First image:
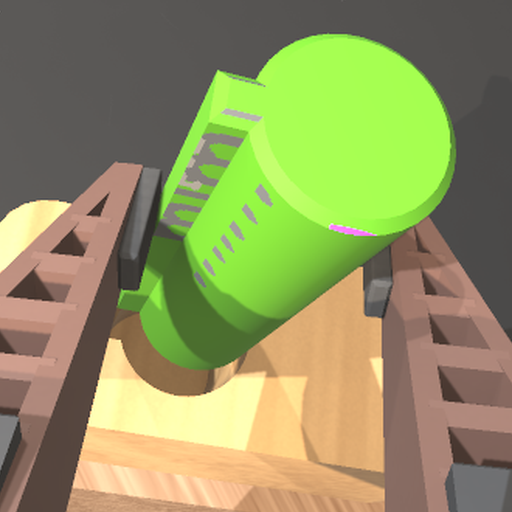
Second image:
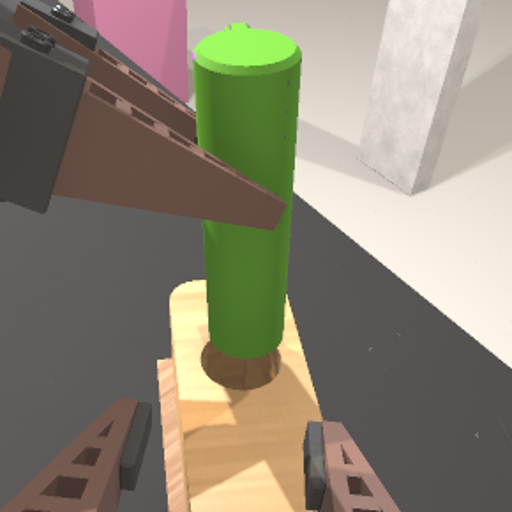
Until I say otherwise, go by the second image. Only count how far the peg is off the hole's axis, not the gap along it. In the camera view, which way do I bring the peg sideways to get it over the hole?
To the left
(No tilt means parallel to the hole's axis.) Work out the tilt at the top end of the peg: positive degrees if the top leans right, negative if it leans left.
-3°
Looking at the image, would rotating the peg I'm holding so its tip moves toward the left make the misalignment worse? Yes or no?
No
